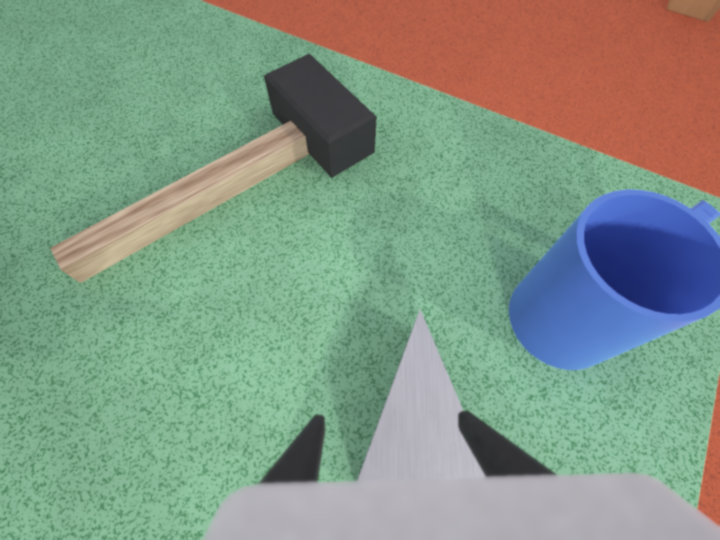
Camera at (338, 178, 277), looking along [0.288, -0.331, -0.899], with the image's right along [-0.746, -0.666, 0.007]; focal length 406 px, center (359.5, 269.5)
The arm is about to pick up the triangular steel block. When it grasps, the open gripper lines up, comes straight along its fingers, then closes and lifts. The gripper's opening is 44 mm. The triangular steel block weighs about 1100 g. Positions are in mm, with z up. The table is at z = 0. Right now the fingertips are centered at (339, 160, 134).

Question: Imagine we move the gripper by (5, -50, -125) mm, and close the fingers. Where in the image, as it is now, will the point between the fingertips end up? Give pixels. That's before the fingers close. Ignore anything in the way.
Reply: (420, 375)

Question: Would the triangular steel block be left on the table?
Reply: Yes.
